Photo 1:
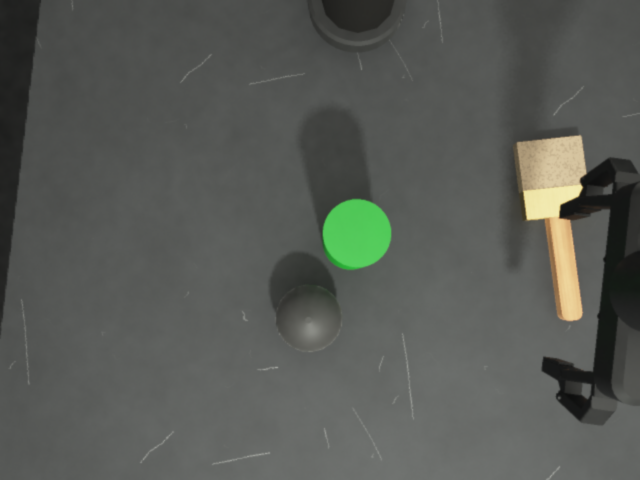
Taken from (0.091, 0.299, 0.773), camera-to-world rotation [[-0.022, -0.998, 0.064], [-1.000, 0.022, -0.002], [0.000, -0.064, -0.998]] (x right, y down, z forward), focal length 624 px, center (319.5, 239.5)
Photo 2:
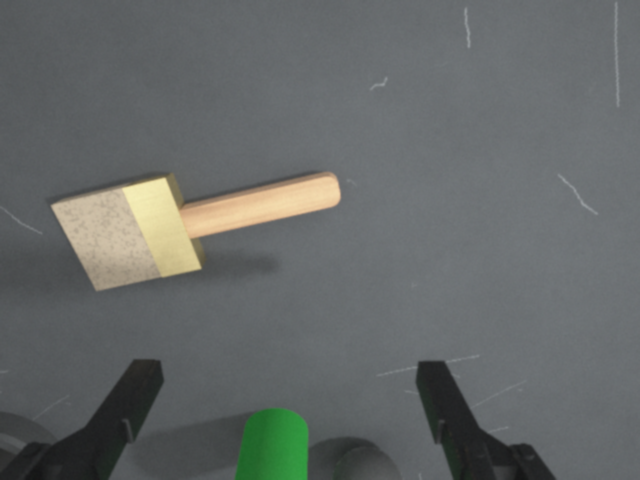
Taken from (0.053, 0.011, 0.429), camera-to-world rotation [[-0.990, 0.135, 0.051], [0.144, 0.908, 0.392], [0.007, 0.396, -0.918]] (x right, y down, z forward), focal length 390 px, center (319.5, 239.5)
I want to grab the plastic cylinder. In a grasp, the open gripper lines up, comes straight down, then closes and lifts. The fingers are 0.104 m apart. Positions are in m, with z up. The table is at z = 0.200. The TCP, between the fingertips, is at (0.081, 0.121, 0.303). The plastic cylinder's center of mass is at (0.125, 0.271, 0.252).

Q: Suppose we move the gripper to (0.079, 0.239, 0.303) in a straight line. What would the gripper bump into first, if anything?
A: Nothing
